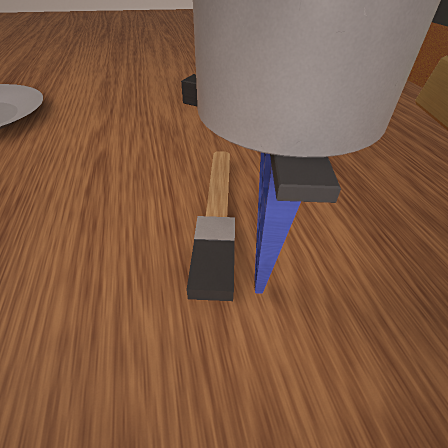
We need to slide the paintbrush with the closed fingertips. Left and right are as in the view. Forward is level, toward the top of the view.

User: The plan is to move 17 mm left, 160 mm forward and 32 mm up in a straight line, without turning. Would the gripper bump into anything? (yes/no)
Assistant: no
